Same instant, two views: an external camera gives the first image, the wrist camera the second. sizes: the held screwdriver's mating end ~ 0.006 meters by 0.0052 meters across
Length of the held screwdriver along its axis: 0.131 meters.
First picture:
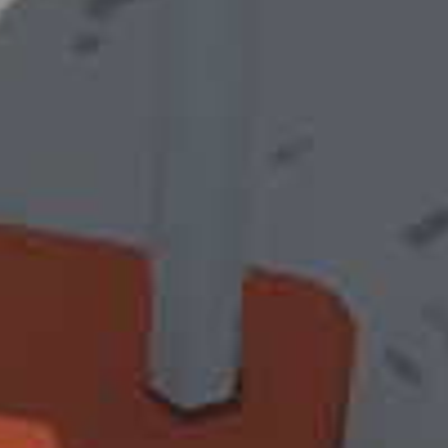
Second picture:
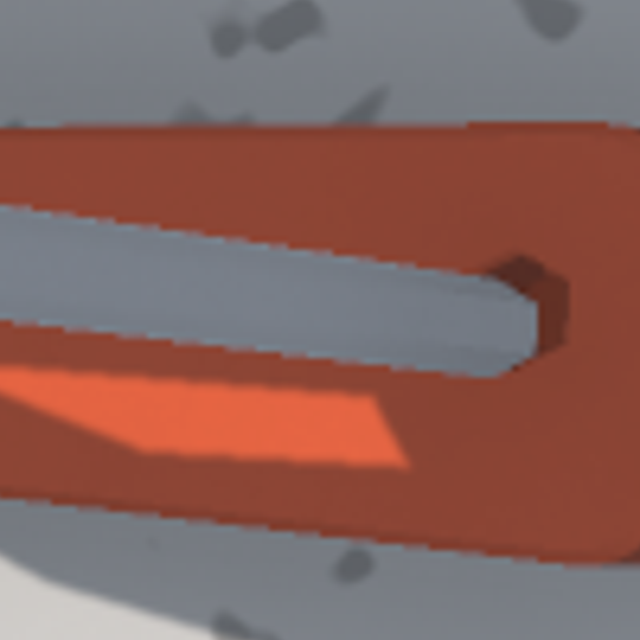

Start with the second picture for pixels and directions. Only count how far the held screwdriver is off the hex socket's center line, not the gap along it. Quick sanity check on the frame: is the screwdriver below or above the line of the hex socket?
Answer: Below

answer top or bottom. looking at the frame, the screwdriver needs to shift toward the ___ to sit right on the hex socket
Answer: top

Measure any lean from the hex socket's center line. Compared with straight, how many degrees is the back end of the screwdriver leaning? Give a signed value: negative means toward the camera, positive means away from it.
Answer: +2°

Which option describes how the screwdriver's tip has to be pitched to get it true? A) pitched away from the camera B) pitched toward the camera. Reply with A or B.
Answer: A

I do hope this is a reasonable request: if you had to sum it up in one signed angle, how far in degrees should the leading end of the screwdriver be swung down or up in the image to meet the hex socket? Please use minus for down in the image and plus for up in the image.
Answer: +2°

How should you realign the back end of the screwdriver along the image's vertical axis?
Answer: Tilt it down

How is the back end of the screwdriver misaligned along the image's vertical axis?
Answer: Tilted up
